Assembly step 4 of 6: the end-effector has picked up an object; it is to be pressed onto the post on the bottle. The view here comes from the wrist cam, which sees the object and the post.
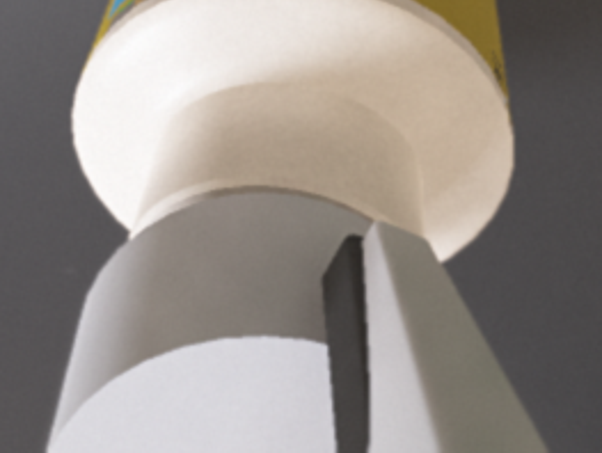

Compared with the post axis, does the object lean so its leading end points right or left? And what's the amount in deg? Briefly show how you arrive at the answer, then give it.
Leading end at [261, 350]
10 mm back along its center line: [261, 415]
If it were straight, that would be at [252, 431]
The difference has a component of 7.4 px right
At about 8.93 px/mm, that's 7.4 / 8.93 = 0.8 mm
Its back end leans asin(0.8 / 10) = 5° that way, so its leading end points left
Answer: Left, 5°
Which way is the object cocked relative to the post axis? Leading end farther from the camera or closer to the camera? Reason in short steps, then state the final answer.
If it were straight, the object would be seen about 58° from end-on
It's seen about 41° from end-on
Its back end leans 58 - 41 = 17° closer to the camera, so its leading end points farther from the camera
Answer: Farther
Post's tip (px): [273, 284]
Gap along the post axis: 9.5 mm
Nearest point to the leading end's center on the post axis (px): [265, 352]
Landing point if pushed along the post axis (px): [269, 282]
